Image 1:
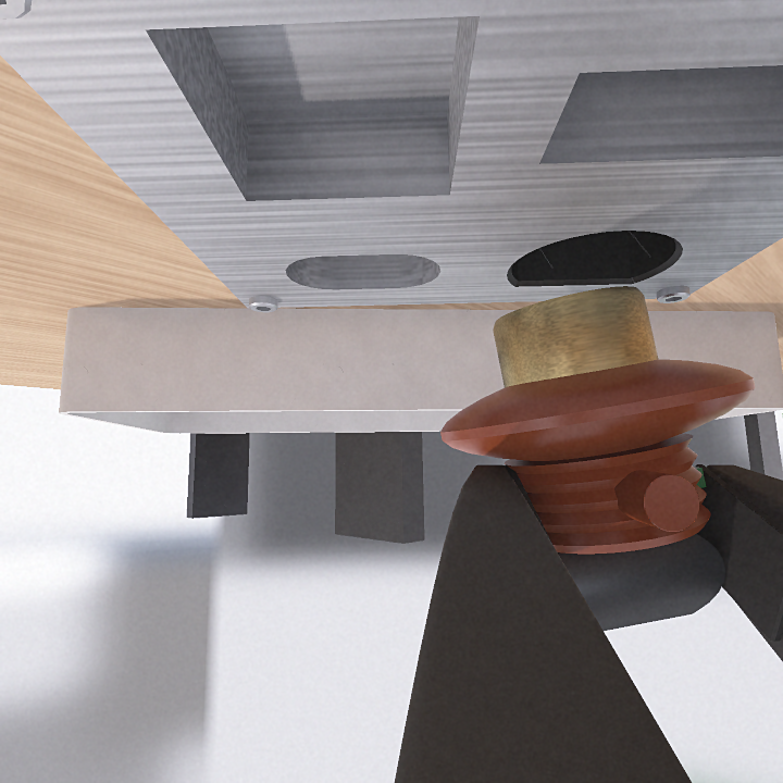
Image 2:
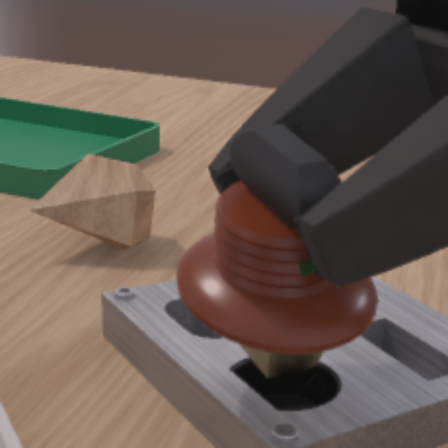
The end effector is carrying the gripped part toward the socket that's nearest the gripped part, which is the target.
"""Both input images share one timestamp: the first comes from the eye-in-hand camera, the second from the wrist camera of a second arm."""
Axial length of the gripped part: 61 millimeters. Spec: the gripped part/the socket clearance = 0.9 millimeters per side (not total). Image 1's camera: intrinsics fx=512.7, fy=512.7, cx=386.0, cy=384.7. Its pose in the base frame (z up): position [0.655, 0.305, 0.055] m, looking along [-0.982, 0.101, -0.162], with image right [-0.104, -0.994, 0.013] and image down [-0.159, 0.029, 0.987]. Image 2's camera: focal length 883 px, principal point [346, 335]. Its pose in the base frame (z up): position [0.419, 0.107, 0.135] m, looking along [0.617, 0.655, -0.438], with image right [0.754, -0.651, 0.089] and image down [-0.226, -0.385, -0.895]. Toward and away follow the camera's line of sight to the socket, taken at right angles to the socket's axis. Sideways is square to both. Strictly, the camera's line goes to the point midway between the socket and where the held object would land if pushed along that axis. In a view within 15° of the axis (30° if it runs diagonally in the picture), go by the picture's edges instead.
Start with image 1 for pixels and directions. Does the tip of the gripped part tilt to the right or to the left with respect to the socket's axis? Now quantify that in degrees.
7.1° left
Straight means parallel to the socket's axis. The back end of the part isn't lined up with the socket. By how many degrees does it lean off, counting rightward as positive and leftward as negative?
+7.1°
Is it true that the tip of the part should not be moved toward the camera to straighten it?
Yes
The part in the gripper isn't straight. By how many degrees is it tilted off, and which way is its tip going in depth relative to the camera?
7.9°, tip toward the camera
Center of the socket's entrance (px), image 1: [589, 267]
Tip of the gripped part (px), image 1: [563, 308]
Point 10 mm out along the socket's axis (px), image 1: [593, 315]
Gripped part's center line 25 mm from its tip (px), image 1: [589, 431]
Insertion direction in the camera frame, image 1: [-0.01, -0.99, 0.16]
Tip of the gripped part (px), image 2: [272, 346]
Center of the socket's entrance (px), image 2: [283, 380]
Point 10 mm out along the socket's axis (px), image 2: [285, 348]
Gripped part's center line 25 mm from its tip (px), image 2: [278, 270]
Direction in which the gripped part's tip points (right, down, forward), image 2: [-0.11, 0.80, 0.59]
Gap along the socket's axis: 8.1 mm
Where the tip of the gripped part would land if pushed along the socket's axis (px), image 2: [270, 372]
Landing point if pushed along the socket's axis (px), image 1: [560, 269]
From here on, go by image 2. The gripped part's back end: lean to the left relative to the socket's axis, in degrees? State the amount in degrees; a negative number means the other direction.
-1.1
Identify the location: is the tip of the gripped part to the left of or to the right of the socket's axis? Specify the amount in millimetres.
3.7 mm left
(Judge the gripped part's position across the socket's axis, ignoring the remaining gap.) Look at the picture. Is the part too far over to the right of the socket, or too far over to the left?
left
